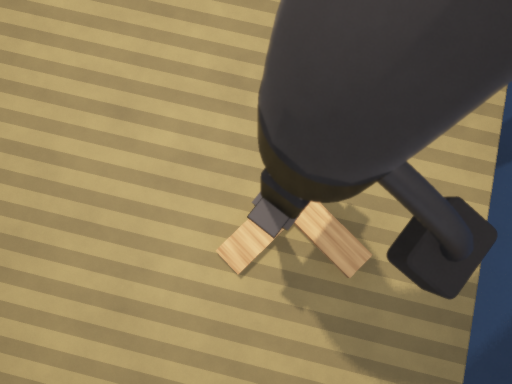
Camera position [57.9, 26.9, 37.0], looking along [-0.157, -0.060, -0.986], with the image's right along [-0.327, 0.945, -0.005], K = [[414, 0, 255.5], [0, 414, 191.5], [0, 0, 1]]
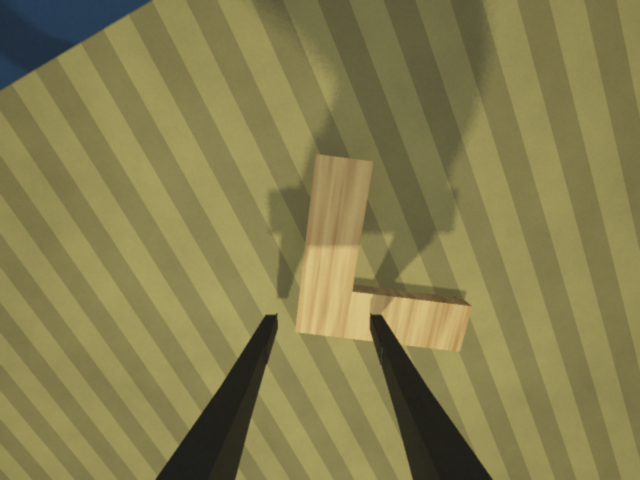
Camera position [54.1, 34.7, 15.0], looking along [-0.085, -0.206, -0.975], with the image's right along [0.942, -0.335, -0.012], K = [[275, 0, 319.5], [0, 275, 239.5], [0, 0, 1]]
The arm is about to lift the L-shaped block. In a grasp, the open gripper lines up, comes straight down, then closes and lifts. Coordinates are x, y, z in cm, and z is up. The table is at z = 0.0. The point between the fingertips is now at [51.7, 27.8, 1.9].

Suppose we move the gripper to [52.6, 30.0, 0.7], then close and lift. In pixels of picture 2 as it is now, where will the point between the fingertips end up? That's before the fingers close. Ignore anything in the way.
[326, 270]

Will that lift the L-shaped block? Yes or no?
Yes

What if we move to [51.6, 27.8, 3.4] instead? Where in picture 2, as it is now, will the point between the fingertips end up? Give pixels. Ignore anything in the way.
[323, 337]
